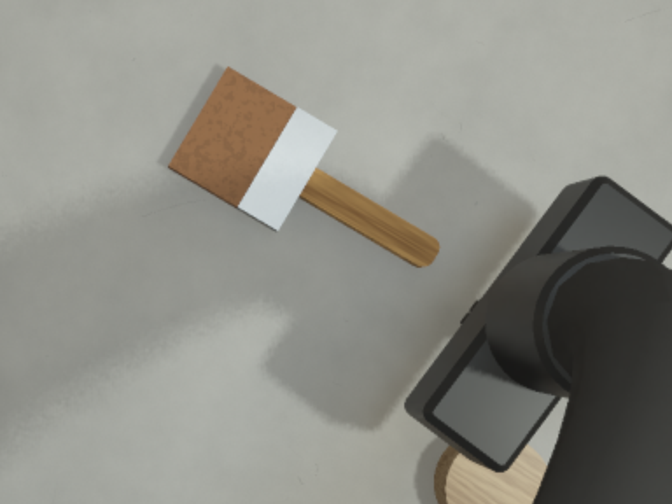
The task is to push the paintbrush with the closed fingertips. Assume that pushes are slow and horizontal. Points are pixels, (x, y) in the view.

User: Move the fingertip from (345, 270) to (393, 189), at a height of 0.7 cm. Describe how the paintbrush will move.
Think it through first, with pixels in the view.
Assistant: In the view, it goes mostly up.
The center of mass is at (288, 171).
The push's line passes right of the center of mass.
Pushing up, right of the center of mass, turns it counterclockwise.
Answer: It slides, and turns counterclockwise by about 25° (seen from above).
